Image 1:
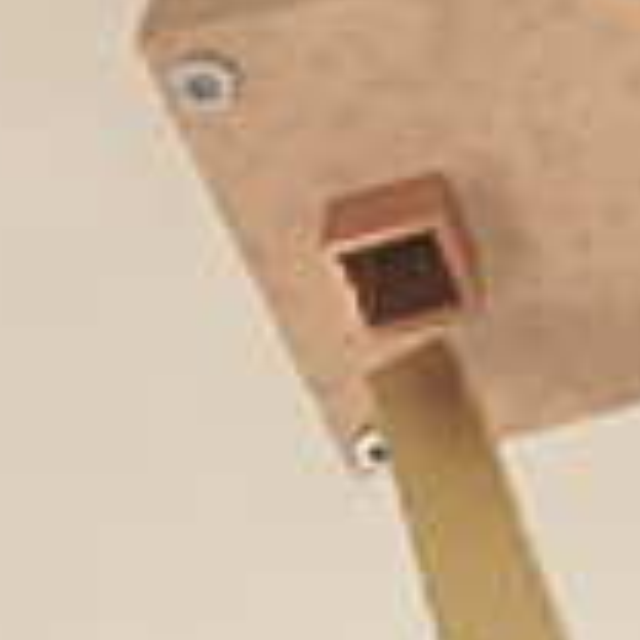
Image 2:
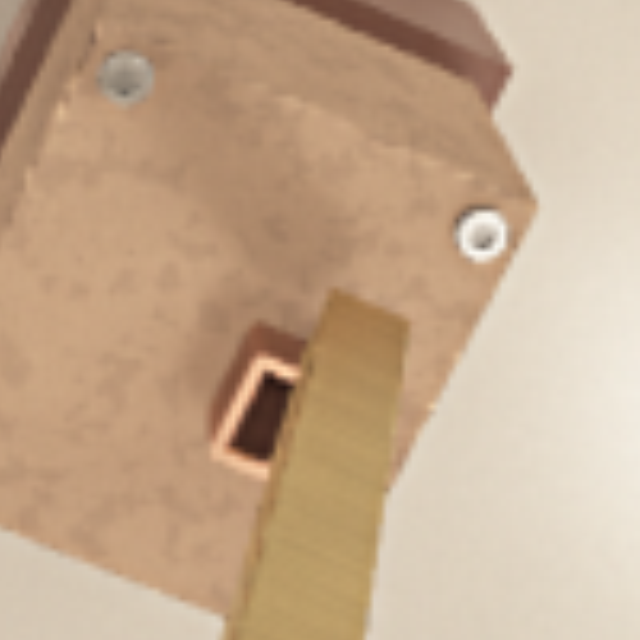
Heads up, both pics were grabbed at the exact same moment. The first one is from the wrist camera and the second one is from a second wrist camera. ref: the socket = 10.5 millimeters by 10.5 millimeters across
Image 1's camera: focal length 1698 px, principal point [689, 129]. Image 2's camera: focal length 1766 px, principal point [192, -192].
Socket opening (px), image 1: [401, 281]
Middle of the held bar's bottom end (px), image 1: [422, 384]
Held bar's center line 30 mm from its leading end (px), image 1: [481, 568]
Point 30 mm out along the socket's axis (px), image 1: [392, 482]
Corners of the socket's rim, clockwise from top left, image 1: [337, 257], [432, 231], [463, 305], [371, 330]
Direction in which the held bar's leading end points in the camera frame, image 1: [-0.32, -0.46, 0.83]
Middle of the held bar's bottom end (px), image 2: [356, 342]
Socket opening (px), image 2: [287, 427]
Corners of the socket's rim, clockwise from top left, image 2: [266, 372], [348, 406], [308, 482], [227, 448]
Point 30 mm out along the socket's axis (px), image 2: [311, 587]
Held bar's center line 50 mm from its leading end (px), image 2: [306, 569]
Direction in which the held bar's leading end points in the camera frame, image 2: [0.18, -0.10, 0.98]
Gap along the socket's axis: 1 mm
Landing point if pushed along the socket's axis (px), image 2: [354, 336]
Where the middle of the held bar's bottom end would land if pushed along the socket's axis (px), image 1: [422, 377]
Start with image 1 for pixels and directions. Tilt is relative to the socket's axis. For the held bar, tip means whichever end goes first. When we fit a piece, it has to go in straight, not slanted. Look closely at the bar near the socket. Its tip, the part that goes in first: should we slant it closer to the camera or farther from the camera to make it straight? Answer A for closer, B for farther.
A
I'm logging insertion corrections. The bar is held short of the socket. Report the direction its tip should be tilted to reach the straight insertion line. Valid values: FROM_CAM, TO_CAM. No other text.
TO_CAM
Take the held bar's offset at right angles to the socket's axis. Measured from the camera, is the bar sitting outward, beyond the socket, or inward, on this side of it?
Outward
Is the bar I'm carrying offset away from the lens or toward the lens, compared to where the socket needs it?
It's offset away from the lens.
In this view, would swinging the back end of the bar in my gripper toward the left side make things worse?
No
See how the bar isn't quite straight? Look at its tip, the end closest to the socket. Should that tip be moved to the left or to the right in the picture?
Right
